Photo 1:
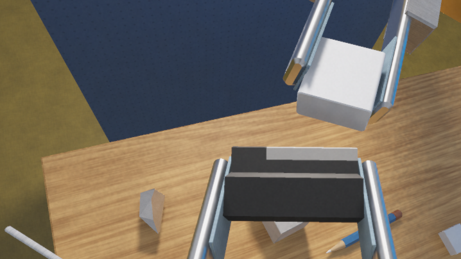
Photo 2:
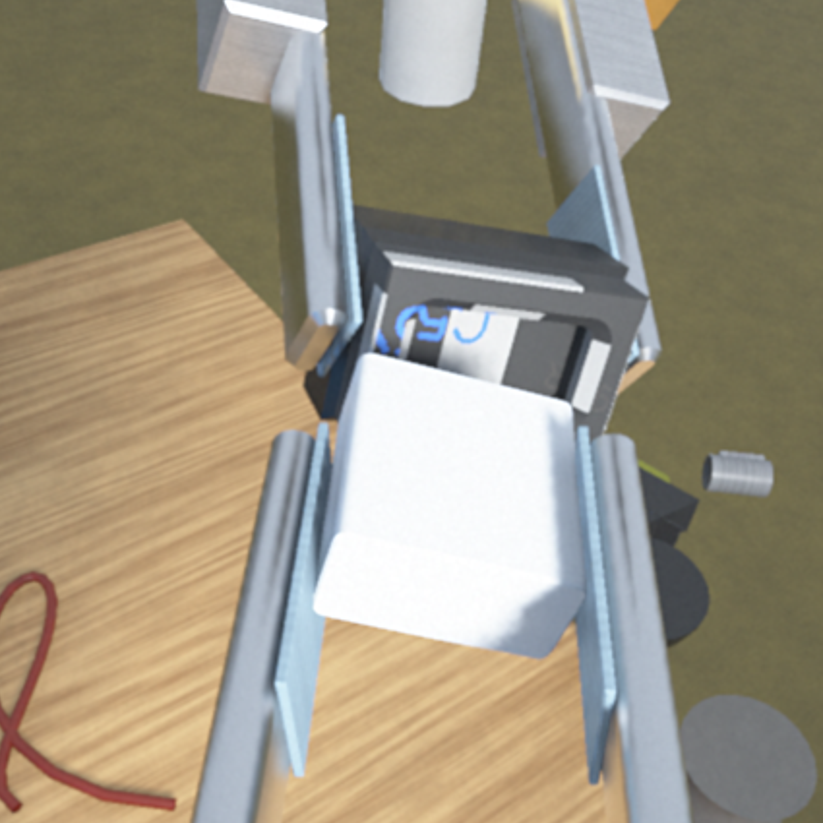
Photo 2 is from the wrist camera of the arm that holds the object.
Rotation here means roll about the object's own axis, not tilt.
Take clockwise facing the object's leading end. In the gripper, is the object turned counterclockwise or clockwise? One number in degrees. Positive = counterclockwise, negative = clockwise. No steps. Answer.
17
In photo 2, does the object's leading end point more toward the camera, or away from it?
Away
